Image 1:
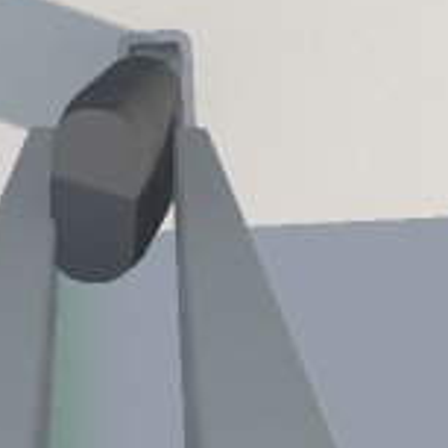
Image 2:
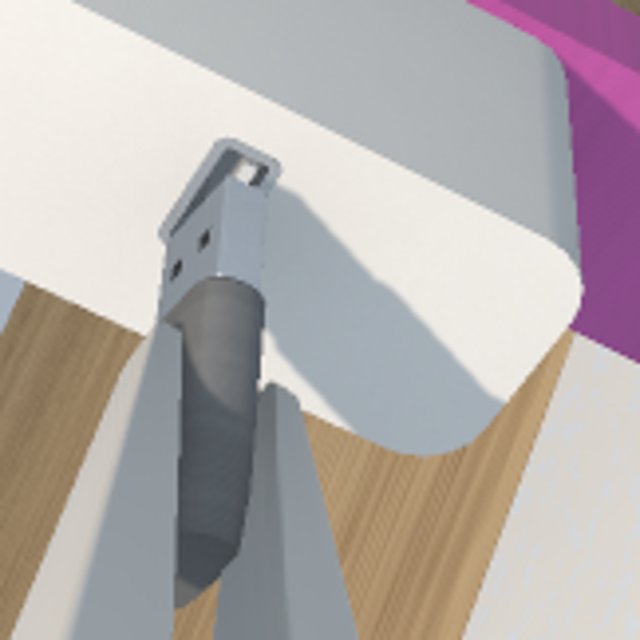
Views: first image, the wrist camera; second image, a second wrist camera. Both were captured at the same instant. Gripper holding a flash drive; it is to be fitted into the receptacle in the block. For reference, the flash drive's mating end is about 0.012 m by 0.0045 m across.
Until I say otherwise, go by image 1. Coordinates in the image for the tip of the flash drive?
[157, 114]
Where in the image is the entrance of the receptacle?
[157, 104]
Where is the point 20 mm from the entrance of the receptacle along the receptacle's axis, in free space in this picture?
[160, 182]
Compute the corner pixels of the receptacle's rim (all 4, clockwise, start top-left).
[128, 43], [179, 41], [185, 164], [135, 166]
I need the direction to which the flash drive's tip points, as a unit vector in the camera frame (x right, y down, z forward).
[0.15, -0.04, 0.99]
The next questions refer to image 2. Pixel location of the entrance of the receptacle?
[219, 201]
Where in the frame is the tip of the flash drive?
[216, 217]
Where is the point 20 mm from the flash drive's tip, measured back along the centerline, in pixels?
[197, 394]
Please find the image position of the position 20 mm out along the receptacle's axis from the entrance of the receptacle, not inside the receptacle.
[192, 339]
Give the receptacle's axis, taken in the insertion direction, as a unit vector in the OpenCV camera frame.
[0.06, -0.47, 0.88]
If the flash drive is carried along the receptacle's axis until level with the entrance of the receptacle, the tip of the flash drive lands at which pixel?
[219, 201]
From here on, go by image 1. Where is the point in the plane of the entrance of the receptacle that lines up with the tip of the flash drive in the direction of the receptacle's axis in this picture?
[157, 105]
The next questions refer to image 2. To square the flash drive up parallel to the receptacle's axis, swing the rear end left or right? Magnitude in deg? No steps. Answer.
4 degrees left
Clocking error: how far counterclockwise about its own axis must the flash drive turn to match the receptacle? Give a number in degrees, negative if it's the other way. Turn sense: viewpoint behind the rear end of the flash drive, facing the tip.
4
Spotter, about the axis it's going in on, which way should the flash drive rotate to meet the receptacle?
Counterclockwise
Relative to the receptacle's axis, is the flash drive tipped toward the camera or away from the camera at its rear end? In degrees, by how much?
12 degrees away
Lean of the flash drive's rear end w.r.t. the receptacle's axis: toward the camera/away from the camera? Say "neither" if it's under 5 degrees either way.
Away
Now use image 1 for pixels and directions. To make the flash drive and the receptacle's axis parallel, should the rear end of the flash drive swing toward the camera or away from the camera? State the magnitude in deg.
10 degrees away
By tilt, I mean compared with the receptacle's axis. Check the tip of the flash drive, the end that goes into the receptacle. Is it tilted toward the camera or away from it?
Away from it
